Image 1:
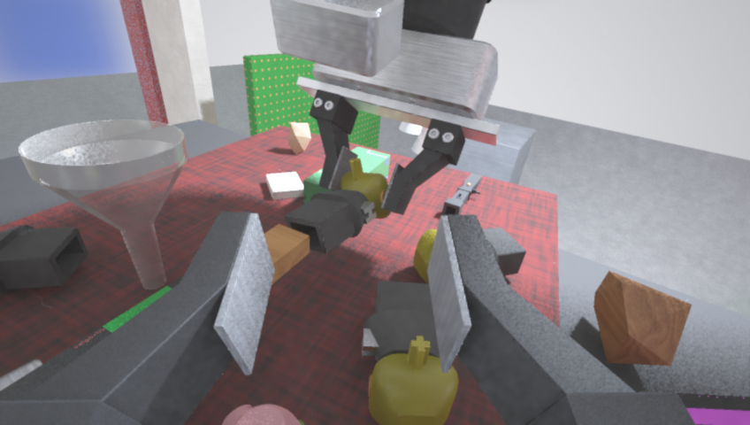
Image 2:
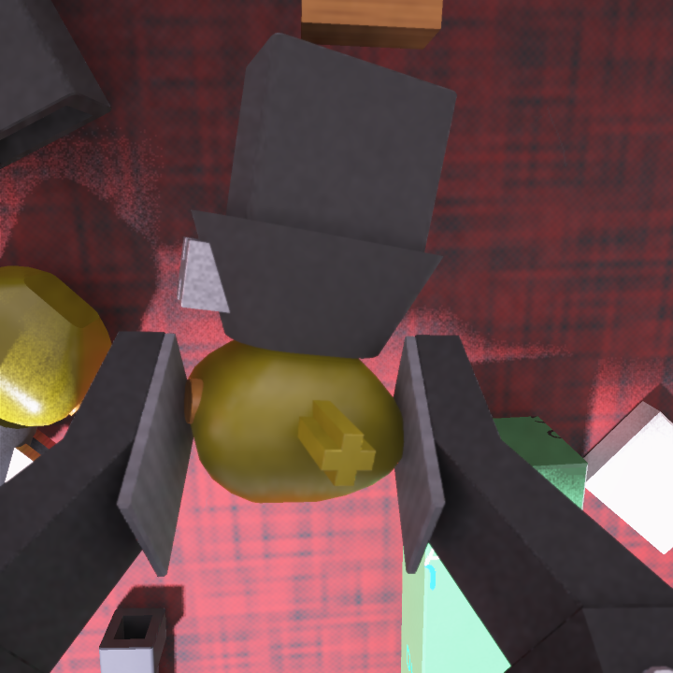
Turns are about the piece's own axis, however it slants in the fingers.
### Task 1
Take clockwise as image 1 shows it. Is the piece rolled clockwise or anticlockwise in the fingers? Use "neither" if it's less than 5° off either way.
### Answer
anticlockwise
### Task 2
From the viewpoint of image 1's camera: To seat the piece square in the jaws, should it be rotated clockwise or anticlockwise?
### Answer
clockwise
